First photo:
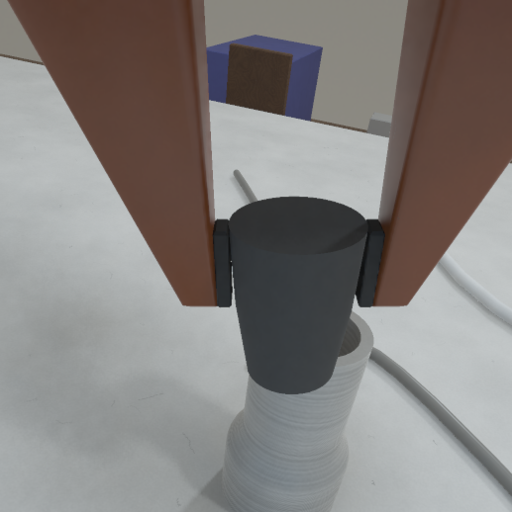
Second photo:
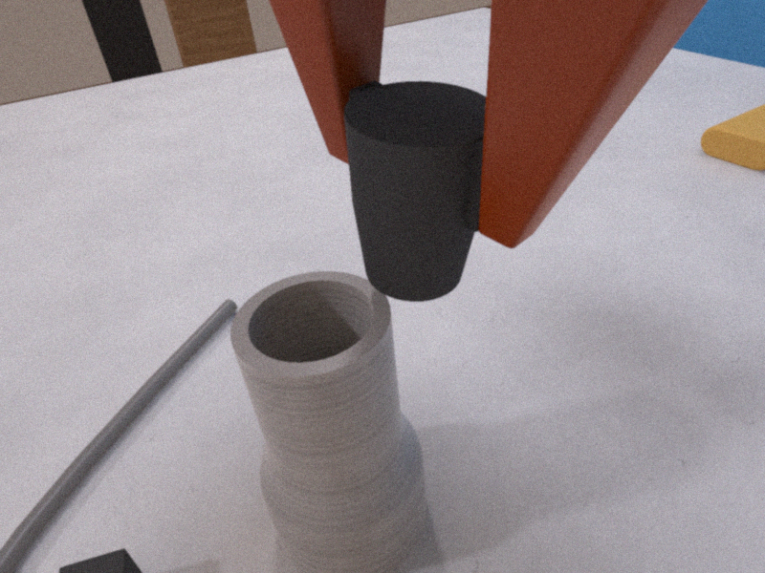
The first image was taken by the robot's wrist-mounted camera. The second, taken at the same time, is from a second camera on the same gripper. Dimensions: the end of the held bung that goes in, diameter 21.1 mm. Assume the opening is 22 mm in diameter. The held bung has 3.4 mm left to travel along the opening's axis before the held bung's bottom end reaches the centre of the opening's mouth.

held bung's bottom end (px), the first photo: [290, 365]
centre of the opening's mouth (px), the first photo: [315, 328]
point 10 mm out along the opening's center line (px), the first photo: [323, 292]
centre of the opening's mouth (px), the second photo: [311, 317]
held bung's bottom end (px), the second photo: [413, 268]
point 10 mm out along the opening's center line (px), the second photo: [301, 271]
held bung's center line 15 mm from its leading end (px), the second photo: [417, 197]
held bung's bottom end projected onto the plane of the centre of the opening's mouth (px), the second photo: [414, 283]
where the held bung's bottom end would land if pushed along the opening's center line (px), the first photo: [287, 377]

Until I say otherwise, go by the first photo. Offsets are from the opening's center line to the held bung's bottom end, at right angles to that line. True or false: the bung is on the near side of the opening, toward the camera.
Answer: True

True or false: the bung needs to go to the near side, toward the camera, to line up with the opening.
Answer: False

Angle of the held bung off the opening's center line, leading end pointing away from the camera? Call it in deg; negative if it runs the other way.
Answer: 1

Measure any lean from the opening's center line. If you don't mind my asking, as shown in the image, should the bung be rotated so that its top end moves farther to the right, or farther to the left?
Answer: Its top end should move 7° farther to the right.

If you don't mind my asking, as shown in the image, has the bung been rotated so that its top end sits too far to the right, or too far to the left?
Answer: Its top end sits 7° too far to the left.

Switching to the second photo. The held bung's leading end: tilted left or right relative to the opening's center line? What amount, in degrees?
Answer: 4 degrees left

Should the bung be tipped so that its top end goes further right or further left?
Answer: left

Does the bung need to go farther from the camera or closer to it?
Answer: Closer to the camera, by 6 mm.
